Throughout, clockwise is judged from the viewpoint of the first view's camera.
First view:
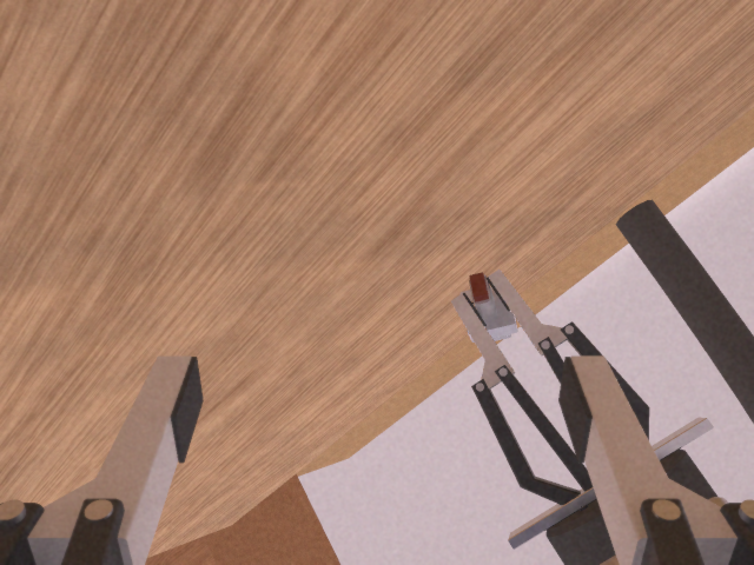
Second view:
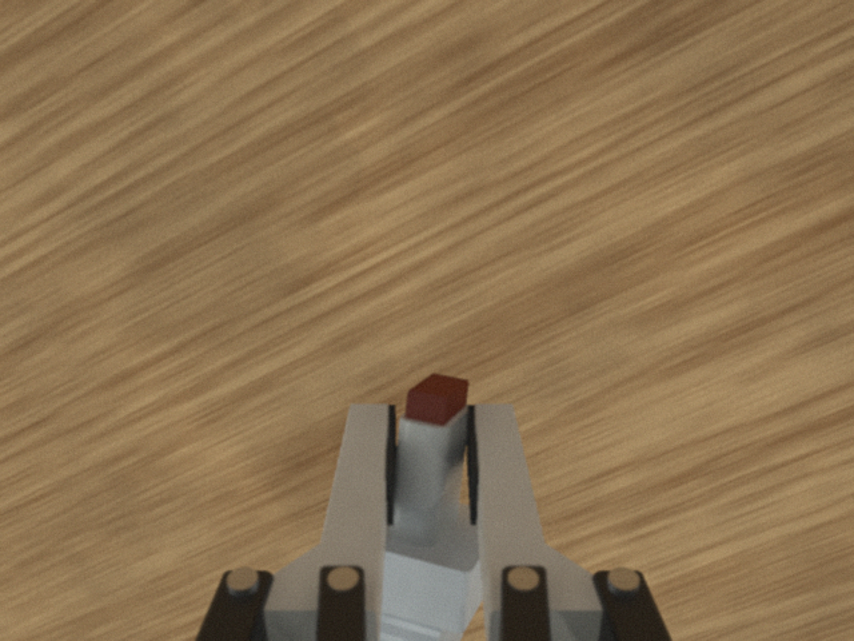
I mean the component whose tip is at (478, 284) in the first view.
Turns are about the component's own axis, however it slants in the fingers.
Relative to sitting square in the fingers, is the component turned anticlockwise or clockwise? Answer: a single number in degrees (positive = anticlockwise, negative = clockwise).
-19.3
